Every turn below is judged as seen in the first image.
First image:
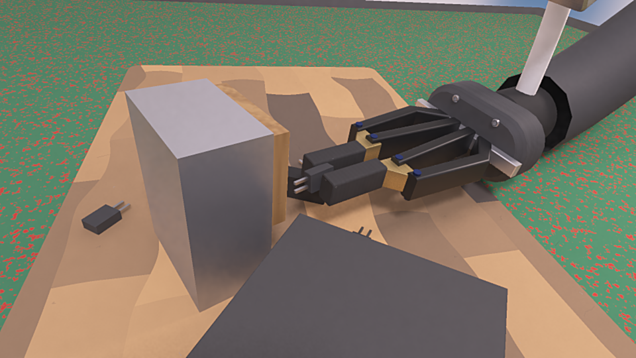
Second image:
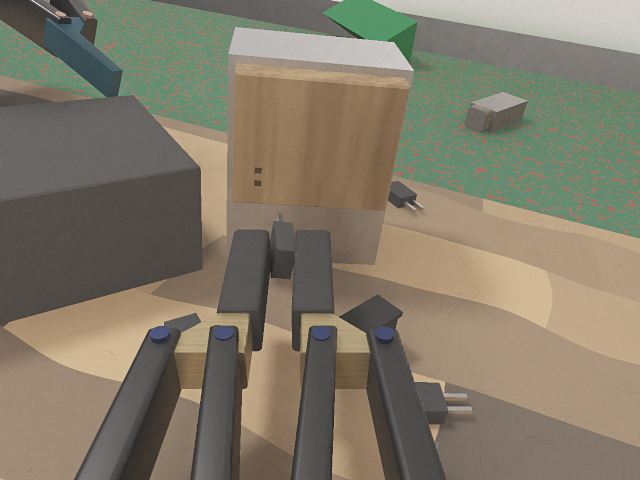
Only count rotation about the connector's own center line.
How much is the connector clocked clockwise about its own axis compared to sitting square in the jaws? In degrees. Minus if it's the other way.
-11.5

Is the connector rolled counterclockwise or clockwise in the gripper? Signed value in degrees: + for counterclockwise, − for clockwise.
11.5
